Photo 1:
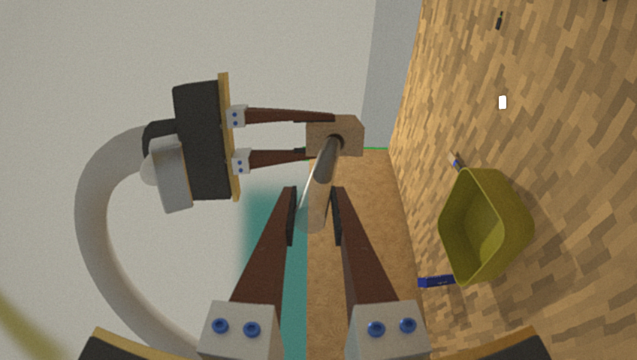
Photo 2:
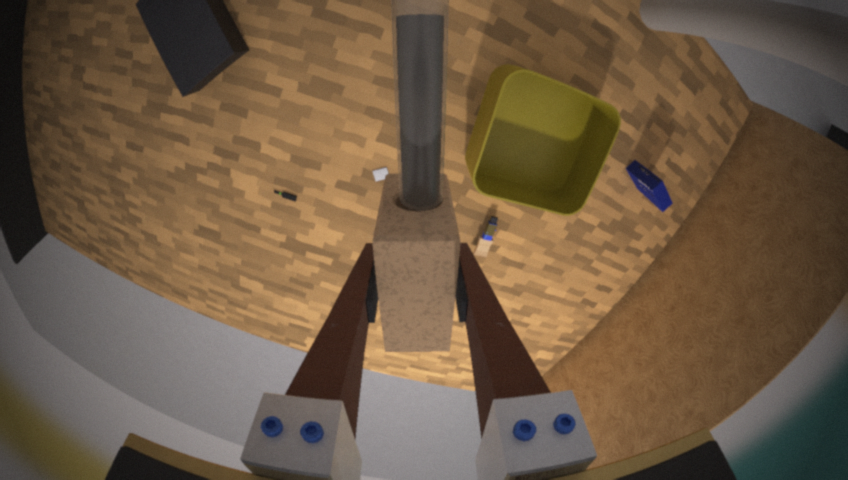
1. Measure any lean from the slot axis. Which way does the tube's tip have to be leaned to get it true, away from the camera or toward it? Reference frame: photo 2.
Toward

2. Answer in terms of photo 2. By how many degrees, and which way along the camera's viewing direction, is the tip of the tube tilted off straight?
9° away from the camera

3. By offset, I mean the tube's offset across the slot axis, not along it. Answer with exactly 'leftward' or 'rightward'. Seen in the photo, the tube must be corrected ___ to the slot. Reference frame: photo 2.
leftward

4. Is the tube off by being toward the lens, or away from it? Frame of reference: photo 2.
Toward the lens, 2.6 mm.
